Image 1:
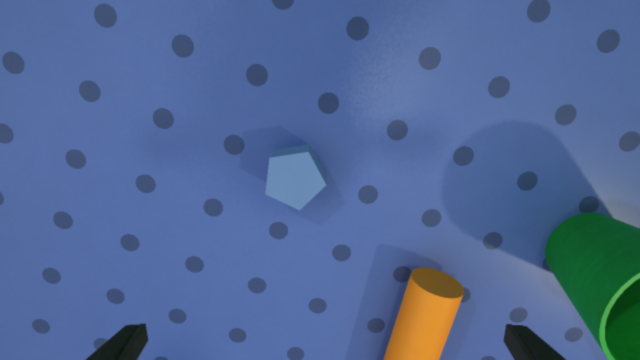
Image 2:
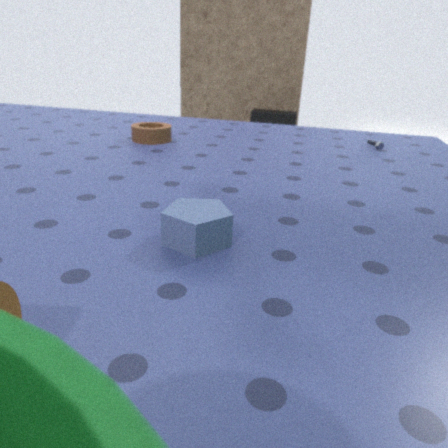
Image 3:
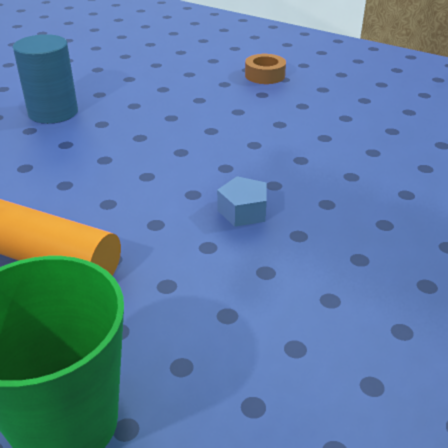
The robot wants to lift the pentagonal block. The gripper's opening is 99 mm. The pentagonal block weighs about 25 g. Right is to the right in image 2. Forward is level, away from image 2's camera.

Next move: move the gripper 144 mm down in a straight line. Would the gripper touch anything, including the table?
No.
